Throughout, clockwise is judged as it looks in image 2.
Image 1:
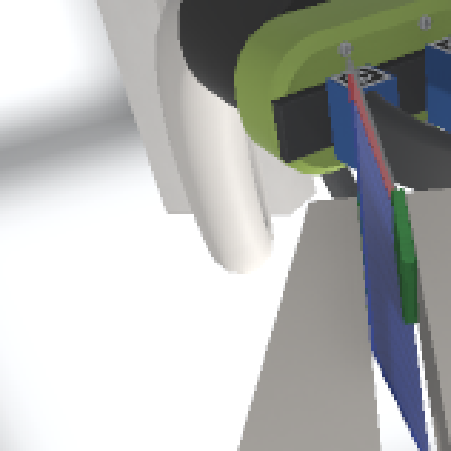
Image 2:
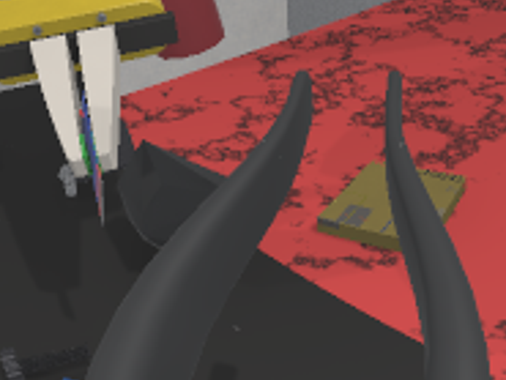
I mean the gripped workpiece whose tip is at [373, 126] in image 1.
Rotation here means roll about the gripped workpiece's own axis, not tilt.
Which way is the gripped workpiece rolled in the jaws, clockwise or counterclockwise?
clockwise

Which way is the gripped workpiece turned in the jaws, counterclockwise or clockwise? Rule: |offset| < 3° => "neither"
clockwise
